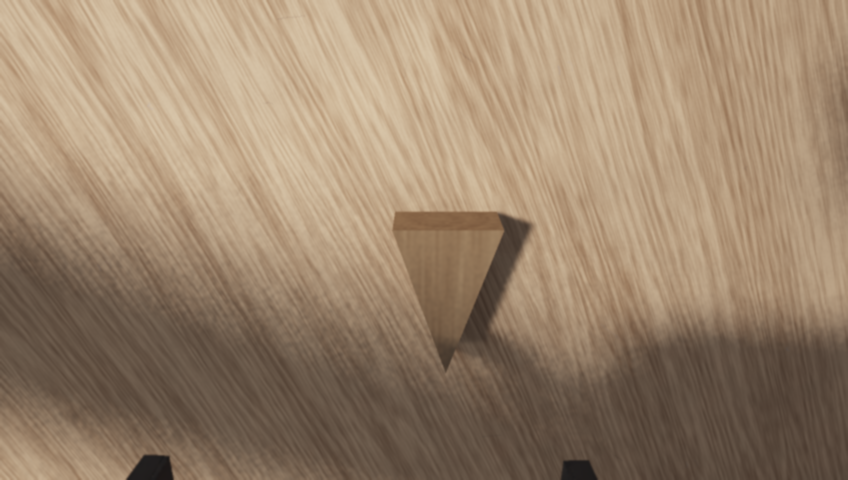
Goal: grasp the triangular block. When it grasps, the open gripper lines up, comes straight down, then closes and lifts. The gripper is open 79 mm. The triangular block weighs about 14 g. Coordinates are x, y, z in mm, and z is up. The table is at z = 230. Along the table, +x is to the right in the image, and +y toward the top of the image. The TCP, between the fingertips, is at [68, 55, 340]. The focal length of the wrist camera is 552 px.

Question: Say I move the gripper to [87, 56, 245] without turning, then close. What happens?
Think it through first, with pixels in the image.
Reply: Open fingertips: [336, 272] and [553, 276]
Their height above the table: 15 mm
Way in: clear.
The fingers overlap it by 5 mm from their tips.
Width at the pads: 27 mm
Once gripped, the pads press on it about 20° from head-on.
Weight: about 14 g
Center of mass: [446, 269], 0 mm horizontally from the middle of where it's gripped
The pads can hold that.
Answer: It's held firmly, and lifts cleanly.
